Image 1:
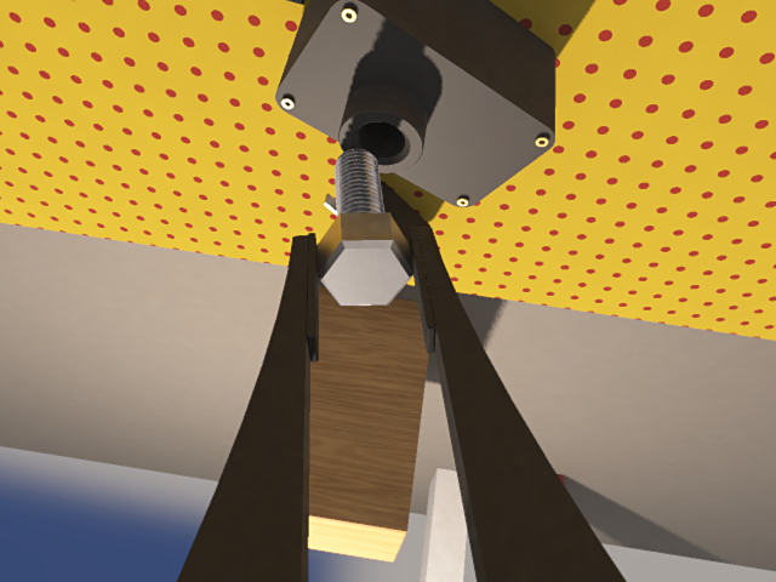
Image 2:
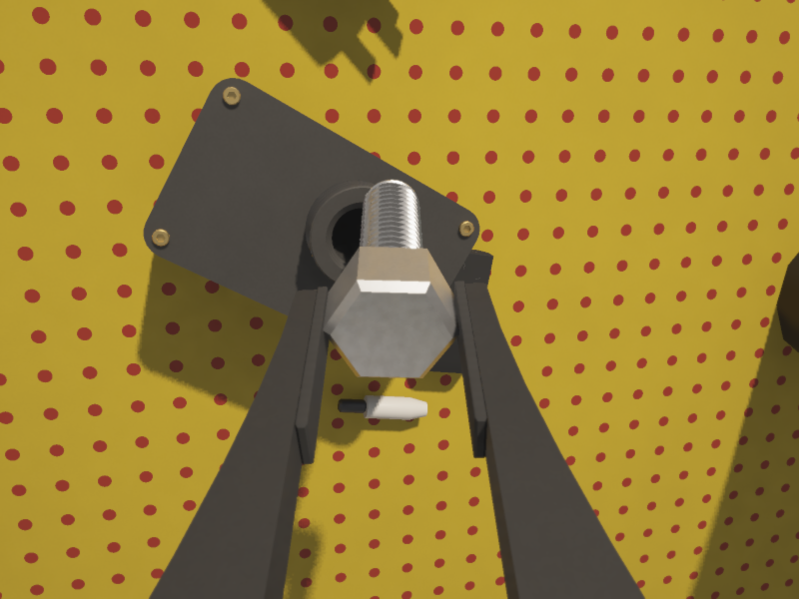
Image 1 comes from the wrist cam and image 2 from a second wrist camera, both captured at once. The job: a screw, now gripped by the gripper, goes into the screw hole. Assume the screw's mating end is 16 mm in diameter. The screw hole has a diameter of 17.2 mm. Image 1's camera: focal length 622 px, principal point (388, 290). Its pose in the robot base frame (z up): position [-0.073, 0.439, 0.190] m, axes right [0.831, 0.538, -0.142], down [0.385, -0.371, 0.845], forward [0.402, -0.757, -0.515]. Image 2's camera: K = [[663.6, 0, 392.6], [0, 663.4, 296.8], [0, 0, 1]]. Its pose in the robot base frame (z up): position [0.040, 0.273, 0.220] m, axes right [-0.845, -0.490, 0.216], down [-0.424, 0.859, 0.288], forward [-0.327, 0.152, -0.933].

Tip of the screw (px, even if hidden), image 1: (356, 166)
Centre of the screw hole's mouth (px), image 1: (380, 144)
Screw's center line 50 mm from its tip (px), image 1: (364, 253)
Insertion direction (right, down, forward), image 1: [0.14, -0.85, 0.52]
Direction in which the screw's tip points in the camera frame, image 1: [-0.08, -0.67, 0.74]
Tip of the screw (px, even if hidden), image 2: (391, 204)
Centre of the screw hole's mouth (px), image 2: (362, 238)
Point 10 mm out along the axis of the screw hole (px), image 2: (368, 246)
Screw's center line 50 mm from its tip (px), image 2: (391, 304)
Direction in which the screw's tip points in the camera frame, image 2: [0.00, -0.56, 0.83]
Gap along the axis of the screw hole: 3 mm
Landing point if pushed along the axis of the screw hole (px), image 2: (389, 202)
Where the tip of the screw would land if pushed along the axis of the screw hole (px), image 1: (357, 161)
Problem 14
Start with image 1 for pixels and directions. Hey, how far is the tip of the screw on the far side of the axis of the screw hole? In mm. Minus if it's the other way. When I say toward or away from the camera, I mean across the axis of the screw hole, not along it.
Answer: 11
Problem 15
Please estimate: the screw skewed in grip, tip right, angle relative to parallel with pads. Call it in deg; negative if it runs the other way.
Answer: 0
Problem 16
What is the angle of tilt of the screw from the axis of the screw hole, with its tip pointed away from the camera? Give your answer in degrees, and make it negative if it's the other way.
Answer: 18
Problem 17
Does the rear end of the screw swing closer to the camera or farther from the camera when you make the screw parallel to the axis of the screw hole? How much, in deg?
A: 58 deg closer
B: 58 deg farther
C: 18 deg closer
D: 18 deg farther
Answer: D
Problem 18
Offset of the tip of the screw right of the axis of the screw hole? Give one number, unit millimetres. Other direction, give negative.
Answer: -7
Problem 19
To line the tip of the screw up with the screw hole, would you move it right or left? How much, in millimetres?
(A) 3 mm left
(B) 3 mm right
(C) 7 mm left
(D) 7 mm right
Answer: D
